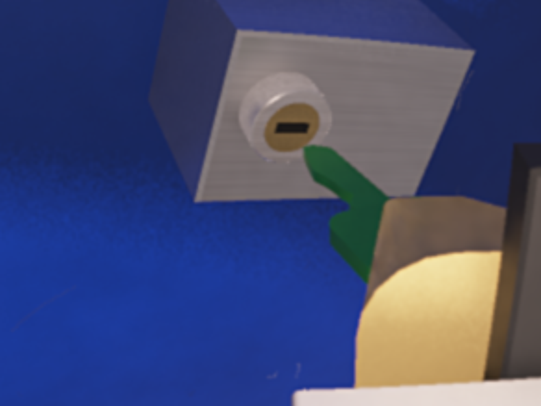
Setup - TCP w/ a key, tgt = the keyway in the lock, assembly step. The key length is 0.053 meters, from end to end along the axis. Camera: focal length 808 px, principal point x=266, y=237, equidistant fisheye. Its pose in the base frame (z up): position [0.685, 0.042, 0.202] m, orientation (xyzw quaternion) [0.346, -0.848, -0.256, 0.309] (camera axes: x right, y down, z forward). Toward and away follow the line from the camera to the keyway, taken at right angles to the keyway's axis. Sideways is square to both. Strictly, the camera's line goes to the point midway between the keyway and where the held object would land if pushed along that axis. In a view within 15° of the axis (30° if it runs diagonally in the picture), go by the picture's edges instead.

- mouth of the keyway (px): x=292, y=127
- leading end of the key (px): x=308, y=150
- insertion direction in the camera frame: [-0.35, -0.65, 0.68]
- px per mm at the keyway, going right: 4.2
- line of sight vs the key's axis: 33°
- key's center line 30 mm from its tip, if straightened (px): x=368, y=242
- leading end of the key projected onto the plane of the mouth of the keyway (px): x=280, y=109
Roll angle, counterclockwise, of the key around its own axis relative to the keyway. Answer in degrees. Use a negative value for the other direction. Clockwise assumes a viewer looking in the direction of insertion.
+12
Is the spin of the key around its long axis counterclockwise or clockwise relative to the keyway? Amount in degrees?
counterclockwise, 12°
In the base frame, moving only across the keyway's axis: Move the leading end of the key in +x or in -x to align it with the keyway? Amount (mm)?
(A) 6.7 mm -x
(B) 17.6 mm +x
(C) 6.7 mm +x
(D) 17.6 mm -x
A
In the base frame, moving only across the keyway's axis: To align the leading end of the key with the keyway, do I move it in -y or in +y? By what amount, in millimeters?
+y, 1.2 mm
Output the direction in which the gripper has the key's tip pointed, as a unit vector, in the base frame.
[-0.17, 0.16, -0.97]
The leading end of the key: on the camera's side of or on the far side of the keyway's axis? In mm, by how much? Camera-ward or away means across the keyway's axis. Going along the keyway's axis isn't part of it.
camera's side, 6.8 mm
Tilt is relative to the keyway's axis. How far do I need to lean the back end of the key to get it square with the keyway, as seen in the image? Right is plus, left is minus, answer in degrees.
-8°
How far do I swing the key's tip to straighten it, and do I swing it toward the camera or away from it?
11°, toward the camera
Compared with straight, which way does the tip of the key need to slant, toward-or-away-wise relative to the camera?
Toward the camera
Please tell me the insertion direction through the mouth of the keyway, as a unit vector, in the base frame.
[0.00, 0.00, -1.00]
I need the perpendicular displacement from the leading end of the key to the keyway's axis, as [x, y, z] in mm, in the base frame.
[-6.7, 1.2, 0.0]
